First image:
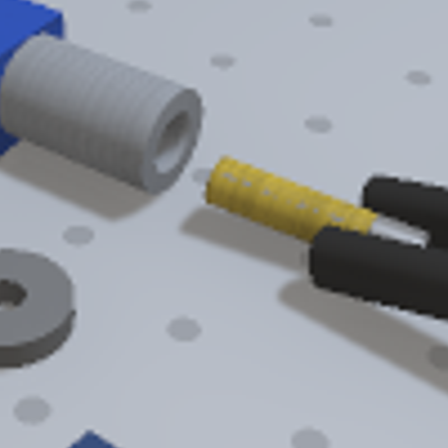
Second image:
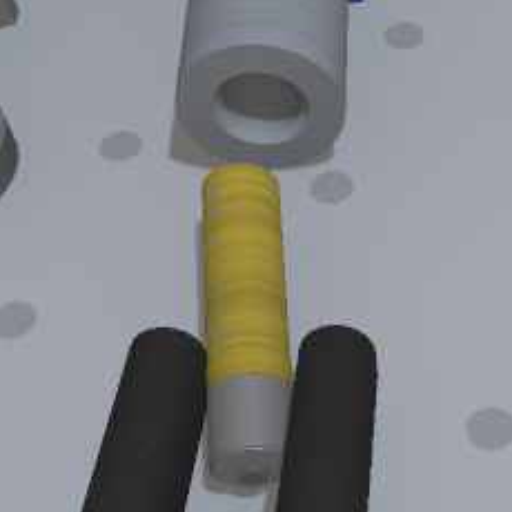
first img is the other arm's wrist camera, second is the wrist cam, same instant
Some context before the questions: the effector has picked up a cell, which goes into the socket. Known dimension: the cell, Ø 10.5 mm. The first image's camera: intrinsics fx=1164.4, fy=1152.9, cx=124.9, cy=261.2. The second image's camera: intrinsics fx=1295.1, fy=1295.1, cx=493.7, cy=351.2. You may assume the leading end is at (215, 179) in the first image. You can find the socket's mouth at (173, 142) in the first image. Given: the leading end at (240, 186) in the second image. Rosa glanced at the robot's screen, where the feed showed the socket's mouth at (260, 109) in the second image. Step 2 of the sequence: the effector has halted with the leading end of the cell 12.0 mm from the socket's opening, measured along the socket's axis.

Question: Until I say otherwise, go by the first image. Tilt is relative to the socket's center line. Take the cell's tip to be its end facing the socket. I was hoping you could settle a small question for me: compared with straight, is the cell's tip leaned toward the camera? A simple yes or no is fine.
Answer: Yes

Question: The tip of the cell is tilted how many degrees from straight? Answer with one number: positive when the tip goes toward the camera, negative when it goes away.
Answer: +6.0°

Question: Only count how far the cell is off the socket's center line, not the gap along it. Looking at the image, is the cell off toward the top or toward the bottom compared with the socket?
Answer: It's off toward the bottom of the image.

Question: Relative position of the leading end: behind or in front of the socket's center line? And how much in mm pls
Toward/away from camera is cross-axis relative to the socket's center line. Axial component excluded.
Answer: In front, 0.2 mm

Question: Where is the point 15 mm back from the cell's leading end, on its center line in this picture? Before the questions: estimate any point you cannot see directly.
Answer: (281, 205)

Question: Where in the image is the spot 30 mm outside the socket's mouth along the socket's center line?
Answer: (300, 193)

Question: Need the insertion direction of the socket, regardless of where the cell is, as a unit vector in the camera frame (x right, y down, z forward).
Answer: [-0.83, -0.38, 0.41]

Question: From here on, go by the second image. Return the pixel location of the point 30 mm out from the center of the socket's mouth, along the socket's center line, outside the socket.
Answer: (247, 274)

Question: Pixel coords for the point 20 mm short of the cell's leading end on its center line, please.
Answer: (246, 305)

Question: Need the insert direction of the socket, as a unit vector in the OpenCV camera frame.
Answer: [-0.05, -0.81, 0.58]

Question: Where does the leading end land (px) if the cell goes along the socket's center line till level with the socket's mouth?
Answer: (246, 124)

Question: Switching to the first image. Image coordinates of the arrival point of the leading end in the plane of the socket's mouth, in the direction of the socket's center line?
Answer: (165, 158)
